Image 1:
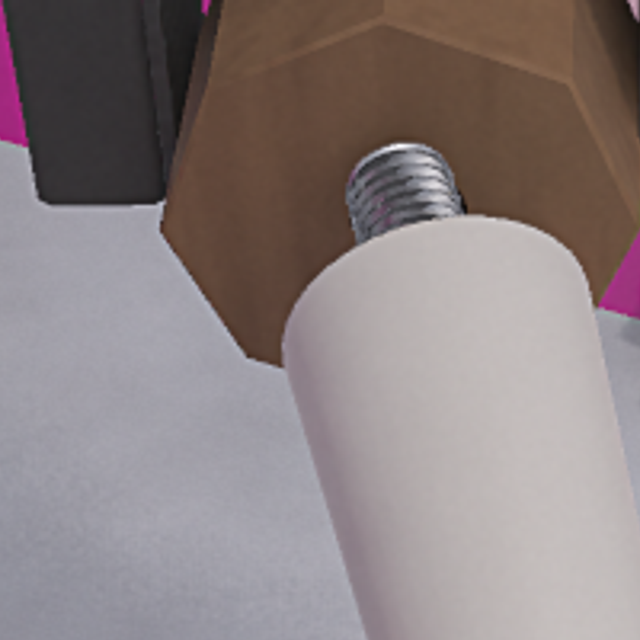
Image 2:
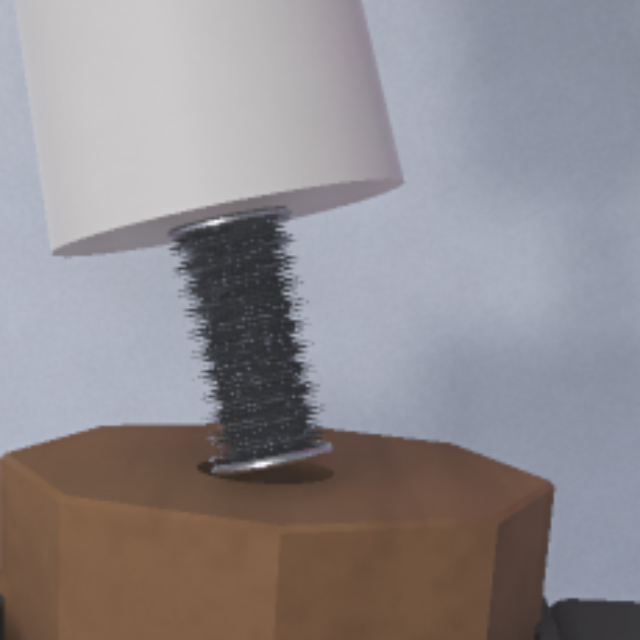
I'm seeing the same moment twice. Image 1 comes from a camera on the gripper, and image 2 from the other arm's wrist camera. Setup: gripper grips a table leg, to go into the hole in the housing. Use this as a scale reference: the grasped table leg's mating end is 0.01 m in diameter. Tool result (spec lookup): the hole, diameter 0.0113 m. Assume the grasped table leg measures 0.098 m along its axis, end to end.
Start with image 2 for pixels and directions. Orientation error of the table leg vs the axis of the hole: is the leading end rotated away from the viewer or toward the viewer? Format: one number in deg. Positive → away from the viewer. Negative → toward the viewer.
-7.4
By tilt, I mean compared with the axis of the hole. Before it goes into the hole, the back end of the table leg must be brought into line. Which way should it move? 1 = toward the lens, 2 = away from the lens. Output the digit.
1
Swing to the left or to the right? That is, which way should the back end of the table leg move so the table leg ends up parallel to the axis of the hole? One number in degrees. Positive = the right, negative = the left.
14.0
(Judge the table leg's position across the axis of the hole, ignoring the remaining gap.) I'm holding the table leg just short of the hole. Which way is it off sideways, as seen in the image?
Right.
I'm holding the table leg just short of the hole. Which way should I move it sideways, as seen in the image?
Left.
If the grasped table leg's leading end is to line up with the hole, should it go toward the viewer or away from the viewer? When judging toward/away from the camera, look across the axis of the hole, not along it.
away
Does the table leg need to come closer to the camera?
No.
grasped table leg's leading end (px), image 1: x=397, y=179
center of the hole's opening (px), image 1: x=407, y=214
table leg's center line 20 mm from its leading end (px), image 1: x=439, y=342
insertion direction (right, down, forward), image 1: [0.09, -0.79, 0.60]
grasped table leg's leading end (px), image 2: x=274, y=464
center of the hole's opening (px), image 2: x=265, y=470
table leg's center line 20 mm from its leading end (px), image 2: x=224, y=201
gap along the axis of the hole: 1 mm
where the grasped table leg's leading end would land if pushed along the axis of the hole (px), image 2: x=273, y=482
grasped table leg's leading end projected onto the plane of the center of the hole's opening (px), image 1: x=398, y=169
